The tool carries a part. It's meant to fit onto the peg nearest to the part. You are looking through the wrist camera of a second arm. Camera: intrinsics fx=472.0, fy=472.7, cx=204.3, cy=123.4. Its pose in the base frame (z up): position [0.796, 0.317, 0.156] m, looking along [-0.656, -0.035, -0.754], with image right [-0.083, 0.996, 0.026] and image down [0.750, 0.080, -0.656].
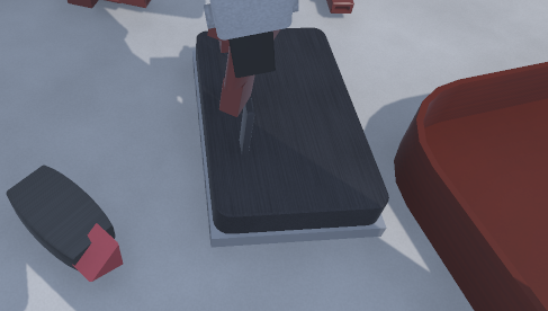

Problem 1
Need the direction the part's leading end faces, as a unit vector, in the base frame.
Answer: [-0.01, -0.04, -1.00]
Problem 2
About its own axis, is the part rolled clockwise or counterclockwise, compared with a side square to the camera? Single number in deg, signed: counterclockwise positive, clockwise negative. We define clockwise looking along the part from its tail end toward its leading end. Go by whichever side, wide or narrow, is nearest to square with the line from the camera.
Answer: -17
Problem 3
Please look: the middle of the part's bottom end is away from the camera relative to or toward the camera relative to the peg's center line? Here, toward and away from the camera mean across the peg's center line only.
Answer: toward
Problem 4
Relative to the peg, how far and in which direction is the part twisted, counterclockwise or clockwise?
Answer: It's twisted 31° clockwise.
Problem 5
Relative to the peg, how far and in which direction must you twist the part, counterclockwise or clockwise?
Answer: Twist it 31° counterclockwise.
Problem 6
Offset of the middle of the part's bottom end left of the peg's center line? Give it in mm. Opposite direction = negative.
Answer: 4.9
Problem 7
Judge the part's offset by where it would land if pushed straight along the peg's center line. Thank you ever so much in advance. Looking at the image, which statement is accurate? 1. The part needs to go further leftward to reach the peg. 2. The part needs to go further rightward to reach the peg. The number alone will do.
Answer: 2
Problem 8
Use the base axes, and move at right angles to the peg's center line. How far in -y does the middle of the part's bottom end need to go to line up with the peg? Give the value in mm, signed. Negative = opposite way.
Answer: -5.0
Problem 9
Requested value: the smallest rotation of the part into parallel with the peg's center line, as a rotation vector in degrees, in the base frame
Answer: [2, 0, 0]
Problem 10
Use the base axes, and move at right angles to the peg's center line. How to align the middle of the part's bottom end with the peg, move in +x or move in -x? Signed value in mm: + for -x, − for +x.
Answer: 0.8
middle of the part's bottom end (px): (235, 102)
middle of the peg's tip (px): (249, 105)
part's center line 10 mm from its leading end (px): (238, 80)
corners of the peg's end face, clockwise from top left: (246, 98), (250, 97), (253, 112), (248, 112)
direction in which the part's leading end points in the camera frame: [-0.07, 0.65, 0.76]
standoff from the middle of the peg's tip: 1.4 mm
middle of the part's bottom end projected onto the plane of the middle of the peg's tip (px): (234, 105)
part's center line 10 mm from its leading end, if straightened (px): (237, 80)
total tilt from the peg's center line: 3°
